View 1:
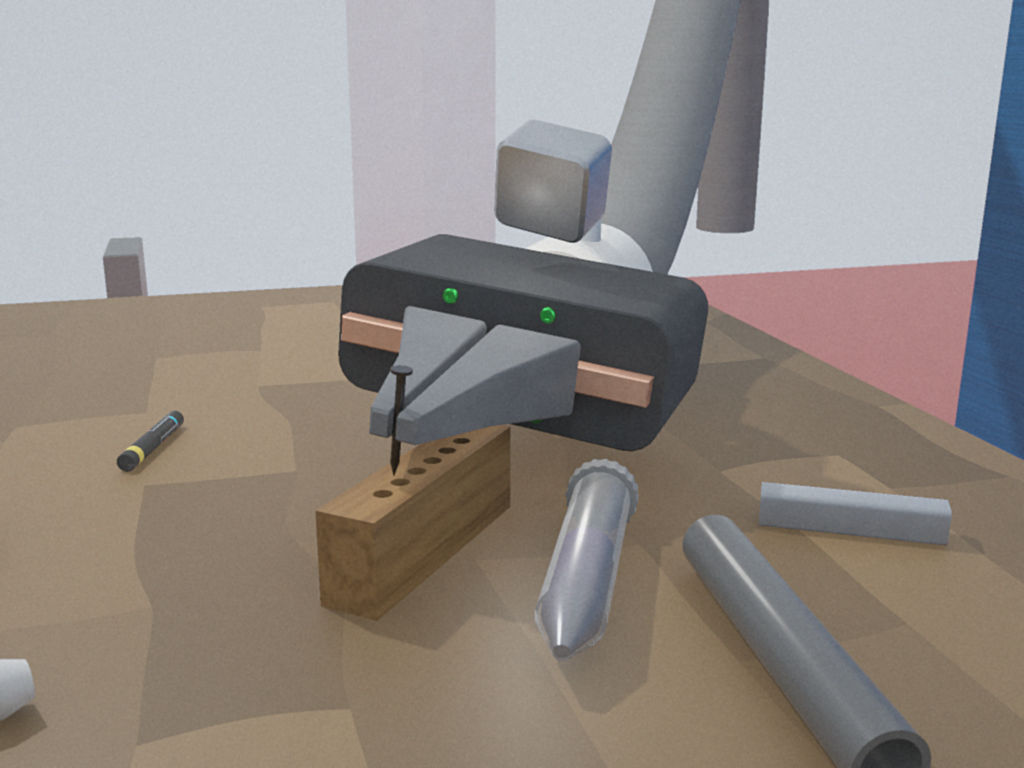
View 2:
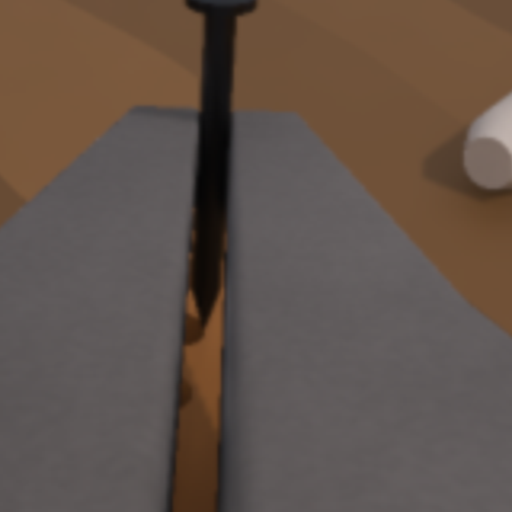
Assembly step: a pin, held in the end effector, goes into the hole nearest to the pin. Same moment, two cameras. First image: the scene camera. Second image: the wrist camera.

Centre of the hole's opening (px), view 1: (400, 482)
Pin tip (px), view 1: (393, 475)
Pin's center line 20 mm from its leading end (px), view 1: (398, 407)
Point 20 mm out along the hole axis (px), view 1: (398, 413)
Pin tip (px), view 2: (204, 327)
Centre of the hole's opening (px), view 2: (174, 327)
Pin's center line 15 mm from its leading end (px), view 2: (212, 172)
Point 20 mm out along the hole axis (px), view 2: (209, 123)
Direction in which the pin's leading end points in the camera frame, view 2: [-0.07, 0.96, 0.29]
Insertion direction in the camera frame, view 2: [-0.18, 0.95, 0.27]
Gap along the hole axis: 1.1 mm
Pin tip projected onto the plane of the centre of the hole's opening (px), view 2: (202, 338)
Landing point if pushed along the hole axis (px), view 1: (394, 479)
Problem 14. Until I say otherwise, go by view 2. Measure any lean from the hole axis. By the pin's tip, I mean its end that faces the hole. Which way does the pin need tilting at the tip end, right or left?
Left
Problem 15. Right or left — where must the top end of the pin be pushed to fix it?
It must be pushed to the right.
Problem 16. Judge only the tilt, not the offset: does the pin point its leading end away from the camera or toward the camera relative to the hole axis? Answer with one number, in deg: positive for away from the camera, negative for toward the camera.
1
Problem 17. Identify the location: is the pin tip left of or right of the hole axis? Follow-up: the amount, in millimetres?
2.5 mm right
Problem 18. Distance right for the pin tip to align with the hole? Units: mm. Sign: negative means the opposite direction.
-2.5
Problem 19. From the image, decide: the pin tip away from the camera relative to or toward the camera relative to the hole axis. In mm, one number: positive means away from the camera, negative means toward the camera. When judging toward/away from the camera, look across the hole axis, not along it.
-1.0
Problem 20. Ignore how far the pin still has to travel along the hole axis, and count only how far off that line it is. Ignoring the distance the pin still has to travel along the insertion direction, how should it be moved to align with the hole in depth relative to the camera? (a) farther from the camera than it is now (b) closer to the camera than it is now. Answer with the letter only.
a
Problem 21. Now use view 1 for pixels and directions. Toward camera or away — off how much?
2.1 mm away from the camera.
